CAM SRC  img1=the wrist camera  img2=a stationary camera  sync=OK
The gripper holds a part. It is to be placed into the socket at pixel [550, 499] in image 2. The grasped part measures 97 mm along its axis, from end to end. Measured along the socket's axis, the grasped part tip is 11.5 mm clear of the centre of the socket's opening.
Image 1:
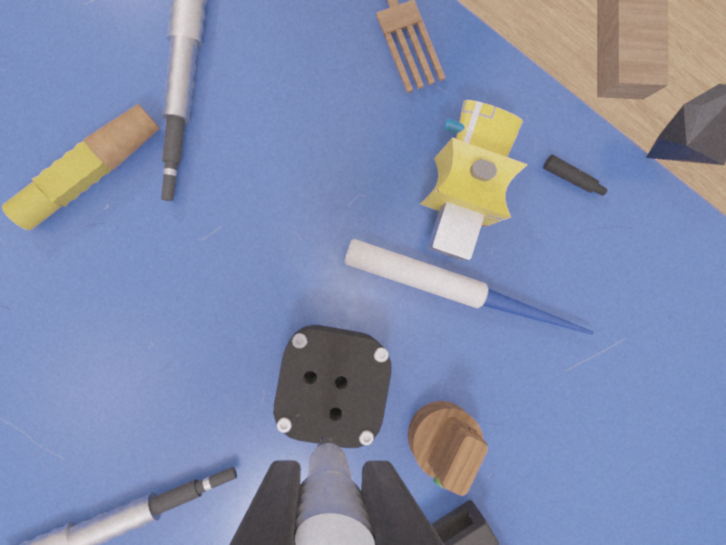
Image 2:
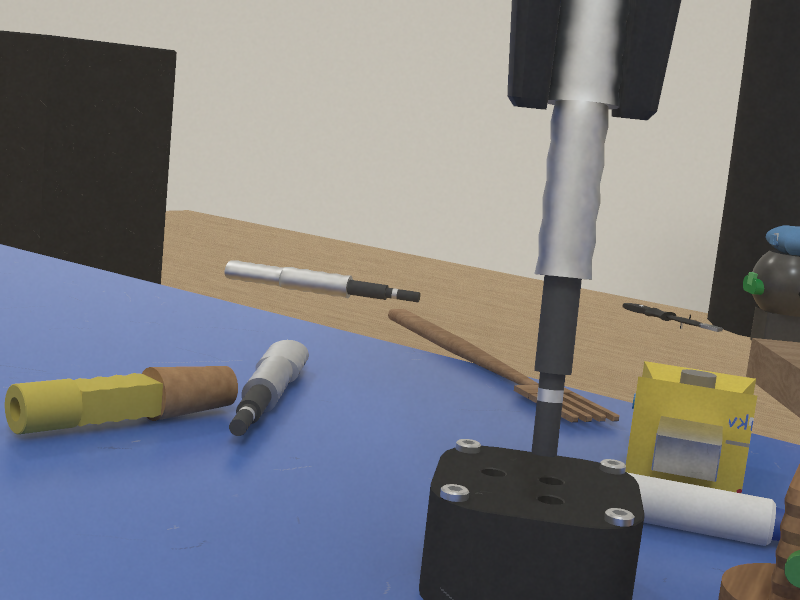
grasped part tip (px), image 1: (326, 442)
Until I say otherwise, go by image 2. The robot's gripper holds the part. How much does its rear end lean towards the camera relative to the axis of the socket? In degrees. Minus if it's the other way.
-9
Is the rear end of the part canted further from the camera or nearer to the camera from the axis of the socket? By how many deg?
further, 9°
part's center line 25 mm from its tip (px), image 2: (557, 326)
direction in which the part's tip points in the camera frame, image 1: [-0.09, 0.18, 0.98]
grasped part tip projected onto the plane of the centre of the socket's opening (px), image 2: (536, 510)
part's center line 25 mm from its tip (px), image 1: (327, 456)
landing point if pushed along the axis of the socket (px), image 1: (325, 433)
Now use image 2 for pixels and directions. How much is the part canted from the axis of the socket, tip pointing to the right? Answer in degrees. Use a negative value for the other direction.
1
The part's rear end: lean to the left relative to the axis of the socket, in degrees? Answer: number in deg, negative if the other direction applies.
1
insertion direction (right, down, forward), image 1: [-0.09, 0.03, 1.00]
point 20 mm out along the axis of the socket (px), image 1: (337, 429)
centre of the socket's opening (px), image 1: (335, 414)
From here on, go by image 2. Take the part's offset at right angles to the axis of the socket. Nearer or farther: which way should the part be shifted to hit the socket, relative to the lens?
Farther
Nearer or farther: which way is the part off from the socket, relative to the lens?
Nearer
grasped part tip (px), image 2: (544, 454)
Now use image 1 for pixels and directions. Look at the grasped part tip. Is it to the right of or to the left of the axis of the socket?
left
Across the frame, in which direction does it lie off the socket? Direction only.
left
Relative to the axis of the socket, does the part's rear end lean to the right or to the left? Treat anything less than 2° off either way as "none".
none
